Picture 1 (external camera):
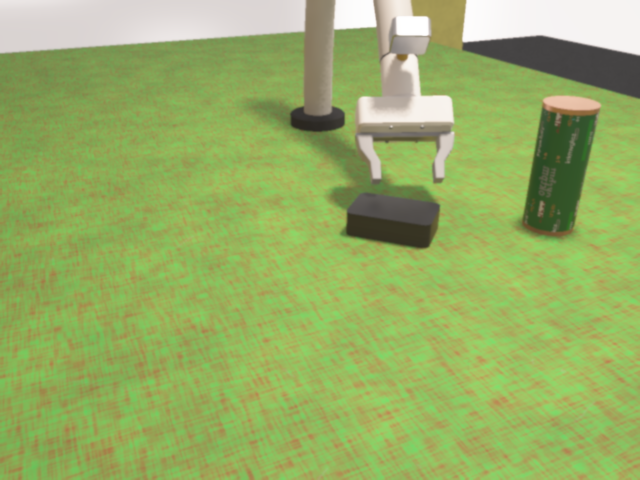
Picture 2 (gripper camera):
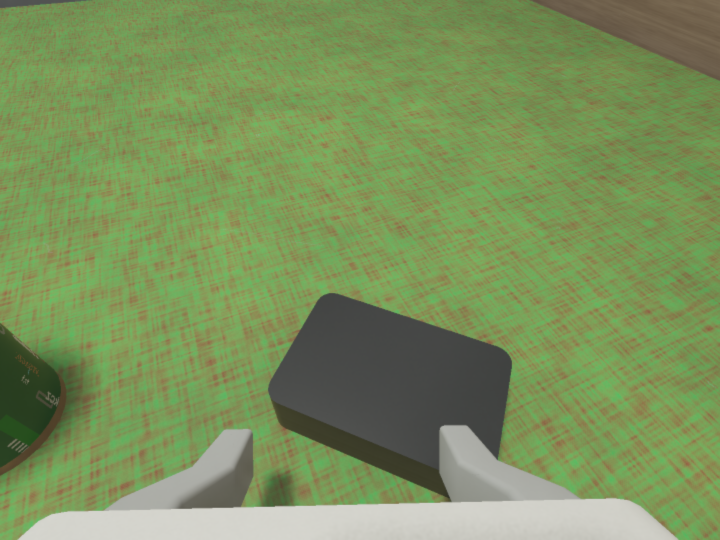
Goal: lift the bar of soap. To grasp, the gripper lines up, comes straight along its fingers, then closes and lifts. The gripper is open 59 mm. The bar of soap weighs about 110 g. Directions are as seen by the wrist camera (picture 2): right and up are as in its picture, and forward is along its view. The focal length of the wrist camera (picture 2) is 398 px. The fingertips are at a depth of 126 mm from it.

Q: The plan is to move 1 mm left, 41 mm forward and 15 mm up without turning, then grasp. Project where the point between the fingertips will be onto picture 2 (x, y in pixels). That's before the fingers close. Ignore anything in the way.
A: [347, 372]

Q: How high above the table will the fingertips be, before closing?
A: 21 mm

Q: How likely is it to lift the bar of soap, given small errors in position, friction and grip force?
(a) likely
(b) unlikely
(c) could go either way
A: b
